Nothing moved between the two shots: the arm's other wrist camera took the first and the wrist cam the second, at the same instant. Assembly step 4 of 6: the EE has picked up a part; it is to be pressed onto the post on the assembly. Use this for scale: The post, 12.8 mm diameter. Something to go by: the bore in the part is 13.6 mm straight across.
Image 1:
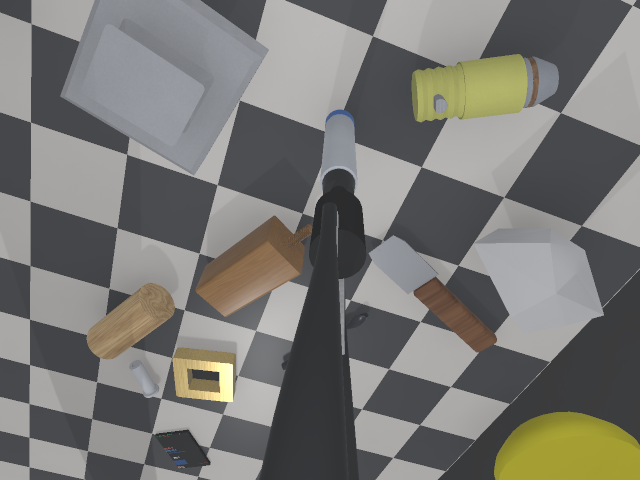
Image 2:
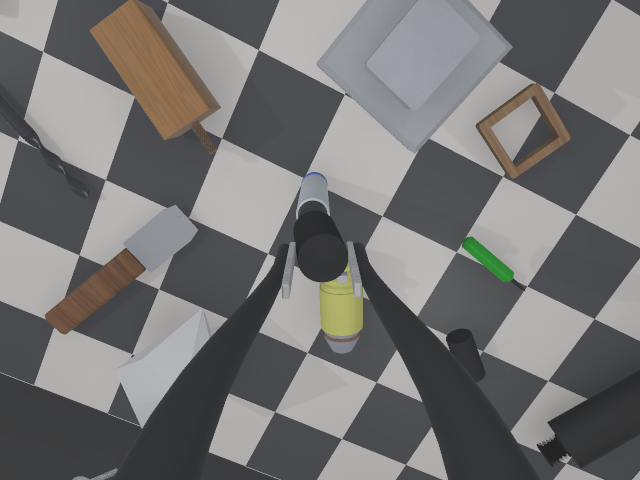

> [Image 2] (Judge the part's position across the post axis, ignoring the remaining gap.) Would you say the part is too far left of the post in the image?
No
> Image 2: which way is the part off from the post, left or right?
right
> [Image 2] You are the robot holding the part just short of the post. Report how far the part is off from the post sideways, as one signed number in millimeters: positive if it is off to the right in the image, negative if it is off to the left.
+1.0 mm
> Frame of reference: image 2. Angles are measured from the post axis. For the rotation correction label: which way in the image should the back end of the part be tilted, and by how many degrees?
Left, 6°
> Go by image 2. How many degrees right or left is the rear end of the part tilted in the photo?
6° right.
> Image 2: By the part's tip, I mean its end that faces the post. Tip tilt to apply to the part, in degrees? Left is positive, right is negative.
-6°
